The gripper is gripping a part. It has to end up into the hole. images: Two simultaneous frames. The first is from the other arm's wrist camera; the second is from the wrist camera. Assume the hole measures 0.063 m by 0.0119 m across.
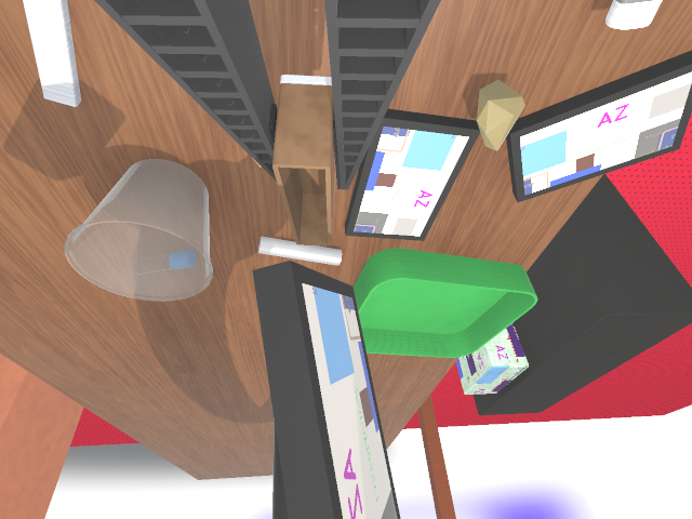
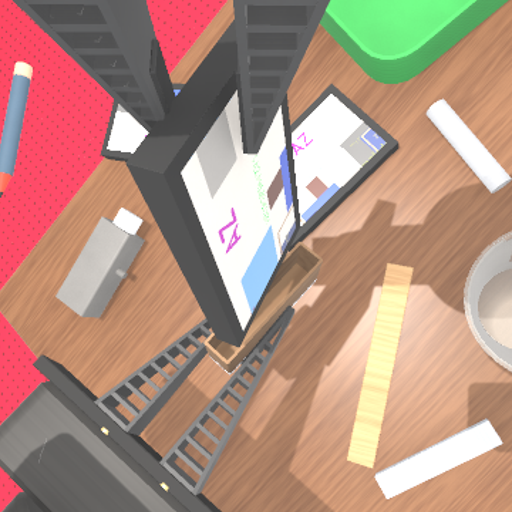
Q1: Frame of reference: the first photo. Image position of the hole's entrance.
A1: (309,215)
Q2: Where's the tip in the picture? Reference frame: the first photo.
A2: (314,280)
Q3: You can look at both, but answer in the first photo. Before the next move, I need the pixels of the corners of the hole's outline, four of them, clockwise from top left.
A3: (277,167), (325,169), (328,245), (299,244)
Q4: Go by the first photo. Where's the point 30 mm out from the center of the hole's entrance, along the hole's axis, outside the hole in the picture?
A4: (303,305)
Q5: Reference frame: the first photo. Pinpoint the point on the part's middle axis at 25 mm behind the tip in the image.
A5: (329,360)
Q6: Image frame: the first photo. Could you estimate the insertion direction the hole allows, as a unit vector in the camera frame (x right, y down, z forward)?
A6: [0.03, -0.96, 0.27]
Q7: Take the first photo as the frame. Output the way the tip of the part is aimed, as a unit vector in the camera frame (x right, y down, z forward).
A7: [-0.20, -0.96, 0.22]
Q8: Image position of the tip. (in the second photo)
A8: (261,278)
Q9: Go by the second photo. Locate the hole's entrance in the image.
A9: (265,299)
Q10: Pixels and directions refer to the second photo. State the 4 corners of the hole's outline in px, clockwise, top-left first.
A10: (300,244), (319,260), (227,360), (207,342)
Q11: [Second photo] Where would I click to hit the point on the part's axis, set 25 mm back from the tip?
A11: (252,244)
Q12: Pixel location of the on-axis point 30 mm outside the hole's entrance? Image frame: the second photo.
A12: (267,276)
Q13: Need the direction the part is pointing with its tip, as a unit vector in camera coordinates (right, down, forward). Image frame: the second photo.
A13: [0.14, 0.52, 0.84]
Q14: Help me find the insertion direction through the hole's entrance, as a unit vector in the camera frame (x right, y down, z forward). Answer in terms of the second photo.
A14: [-0.01, 0.37, 0.93]
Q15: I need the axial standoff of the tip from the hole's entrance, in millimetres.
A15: 21.7
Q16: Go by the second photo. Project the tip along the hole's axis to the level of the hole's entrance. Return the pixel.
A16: (260,295)
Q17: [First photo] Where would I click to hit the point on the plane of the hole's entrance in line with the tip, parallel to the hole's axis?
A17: (318,216)
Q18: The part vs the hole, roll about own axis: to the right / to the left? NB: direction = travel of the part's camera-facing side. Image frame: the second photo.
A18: Right
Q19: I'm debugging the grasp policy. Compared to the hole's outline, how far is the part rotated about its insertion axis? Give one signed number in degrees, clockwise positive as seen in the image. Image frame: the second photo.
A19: -17°
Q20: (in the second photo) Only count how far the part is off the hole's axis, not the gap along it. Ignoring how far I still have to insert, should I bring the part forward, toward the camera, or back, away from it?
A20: I should bring it forward.
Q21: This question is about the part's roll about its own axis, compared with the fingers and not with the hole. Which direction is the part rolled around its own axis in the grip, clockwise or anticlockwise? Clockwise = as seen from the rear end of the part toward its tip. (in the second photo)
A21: Clockwise
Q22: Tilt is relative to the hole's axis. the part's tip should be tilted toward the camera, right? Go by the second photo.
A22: no
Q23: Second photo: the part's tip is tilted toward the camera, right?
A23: yes
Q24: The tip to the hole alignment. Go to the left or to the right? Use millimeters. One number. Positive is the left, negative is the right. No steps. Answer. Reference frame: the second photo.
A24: -2.4
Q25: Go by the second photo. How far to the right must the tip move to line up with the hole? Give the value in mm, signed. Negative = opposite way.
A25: 2.4
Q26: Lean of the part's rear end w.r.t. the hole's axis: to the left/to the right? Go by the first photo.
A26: Right
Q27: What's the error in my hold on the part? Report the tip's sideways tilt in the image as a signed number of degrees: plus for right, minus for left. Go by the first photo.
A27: -13°
